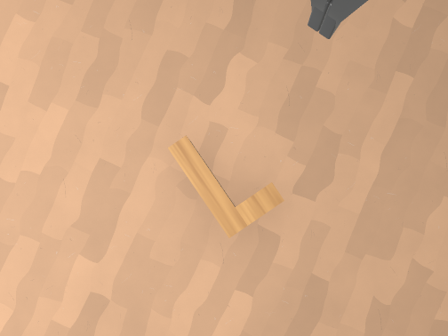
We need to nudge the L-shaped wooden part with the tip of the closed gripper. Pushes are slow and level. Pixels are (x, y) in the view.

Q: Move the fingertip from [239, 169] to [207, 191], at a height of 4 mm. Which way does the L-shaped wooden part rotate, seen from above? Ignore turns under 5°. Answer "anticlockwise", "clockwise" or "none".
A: anticlockwise
